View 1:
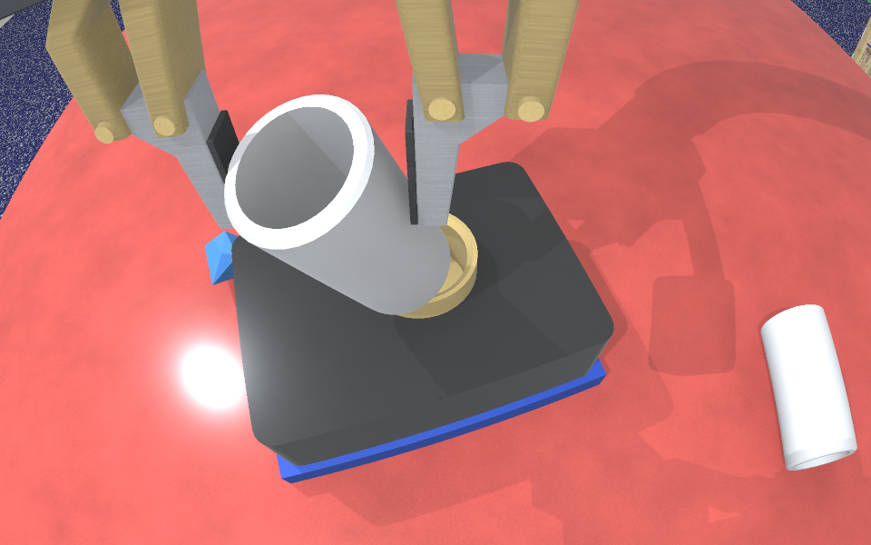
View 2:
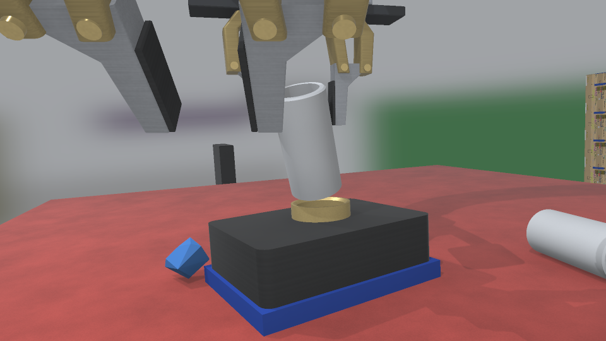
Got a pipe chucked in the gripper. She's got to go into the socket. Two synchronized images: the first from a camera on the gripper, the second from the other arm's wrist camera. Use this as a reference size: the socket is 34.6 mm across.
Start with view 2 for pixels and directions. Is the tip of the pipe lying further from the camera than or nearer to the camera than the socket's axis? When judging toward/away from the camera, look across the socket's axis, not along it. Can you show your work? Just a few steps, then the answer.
View 2: tip at (316, 187), socket at (320, 201)
View 1: tip at (397, 261), socket at (418, 252)
Let g be the gap along the axis, d the offset away from view 2's camera, and s the offset to the right in view 2
s ≈ -2.2 mm
In view 2 it looks 9.9 mm out along the axis: 0.98 g + 0.18 d = 9.9
In view 1 it looks -2.1 mm out along the axis: 0.59 g + 0.75 d - 0.29 s = -2.1
Solving: g = 12.6 mm, d = -13.6 mm
Answer: Nearer
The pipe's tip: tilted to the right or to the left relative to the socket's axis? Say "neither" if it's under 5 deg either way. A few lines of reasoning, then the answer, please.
Tip at (316, 187)
50 mm back along its center line: (302, 117)
If it were straight, that would be at (312, 112)
The difference has a component of 9.6 px to the left
At about 1.57 px/mm, that's 9.6 / 1.57 = 6.1 mm
Its tail end leans asin(6.1 / 50) = 7° that way, so its tip points to the right
Answer: Right
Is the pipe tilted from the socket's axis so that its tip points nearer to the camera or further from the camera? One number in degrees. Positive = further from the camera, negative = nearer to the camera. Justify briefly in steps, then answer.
If it were straight, the pipe would be seen about 82° from end-on
It's seen about 62° from end-on
Its tail end leans 82 - 62 = 20° nearer to the camera, so its tip points further from the camera
Answer: +20
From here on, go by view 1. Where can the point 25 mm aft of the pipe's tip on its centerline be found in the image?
(368, 235)
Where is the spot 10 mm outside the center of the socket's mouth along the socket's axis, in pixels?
(416, 234)
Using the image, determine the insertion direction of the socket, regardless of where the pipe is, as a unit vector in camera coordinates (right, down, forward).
[0.04, 0.56, 0.83]
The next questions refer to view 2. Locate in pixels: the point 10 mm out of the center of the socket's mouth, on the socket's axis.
(319, 187)
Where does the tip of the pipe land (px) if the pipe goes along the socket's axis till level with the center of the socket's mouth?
(317, 205)
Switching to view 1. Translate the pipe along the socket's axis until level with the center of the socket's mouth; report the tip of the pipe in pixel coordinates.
(401, 282)
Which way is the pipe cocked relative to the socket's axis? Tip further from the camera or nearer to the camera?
Further
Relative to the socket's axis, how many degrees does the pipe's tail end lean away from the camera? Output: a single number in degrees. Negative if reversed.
-16
